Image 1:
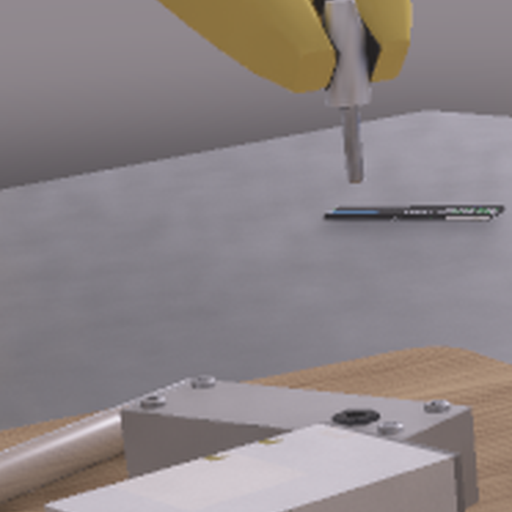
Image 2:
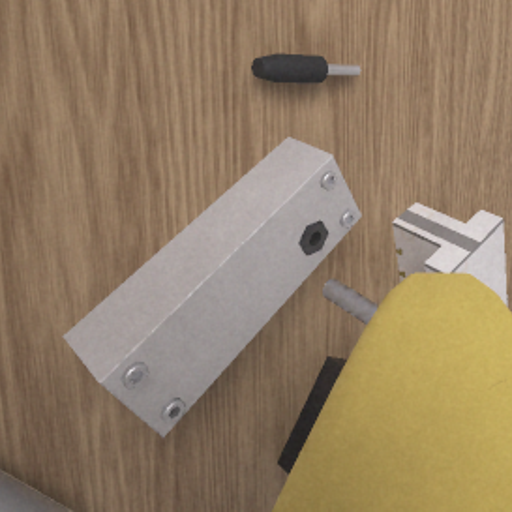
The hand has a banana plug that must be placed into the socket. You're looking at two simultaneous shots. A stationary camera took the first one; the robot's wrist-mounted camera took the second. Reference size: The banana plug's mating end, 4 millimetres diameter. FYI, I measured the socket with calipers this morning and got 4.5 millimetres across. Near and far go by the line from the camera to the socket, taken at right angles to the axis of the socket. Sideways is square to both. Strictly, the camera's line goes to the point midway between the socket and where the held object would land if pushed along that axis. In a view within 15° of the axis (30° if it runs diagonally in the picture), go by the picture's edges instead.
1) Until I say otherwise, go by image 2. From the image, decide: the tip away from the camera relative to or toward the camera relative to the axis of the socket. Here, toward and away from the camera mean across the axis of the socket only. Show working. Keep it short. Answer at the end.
Image 2: tip at [328, 286], socket at [315, 238]
Image 1: tip at [356, 182], socket at [355, 414]
Let g be the gap along the axis, d the offset away from image 2's camera, and s the offset downward in image 2
s ≈ 7.8 mm
In image 2 it looks 7.1 mm out along the axis: 0.75 g + 0.67 d - 0.02 s = 7.1
In image 1 it looks 53.1 mm out along the axis: 0.97 g - 0.25 d + 0.08 s = 53.1
Solving: g = 44.2 mm, d = -38.6 mm
Final answer: toward
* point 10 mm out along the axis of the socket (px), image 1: [351, 370]
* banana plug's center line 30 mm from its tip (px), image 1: [343, 50]
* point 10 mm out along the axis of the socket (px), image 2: [337, 251]
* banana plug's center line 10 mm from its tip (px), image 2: [362, 308]
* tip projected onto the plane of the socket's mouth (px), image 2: [211, 212]
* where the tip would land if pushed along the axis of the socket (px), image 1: [373, 369]
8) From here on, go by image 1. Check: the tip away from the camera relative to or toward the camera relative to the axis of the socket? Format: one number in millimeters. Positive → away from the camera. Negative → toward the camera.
39.3
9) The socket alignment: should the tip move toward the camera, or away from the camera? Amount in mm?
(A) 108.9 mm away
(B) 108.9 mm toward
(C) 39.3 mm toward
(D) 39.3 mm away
C
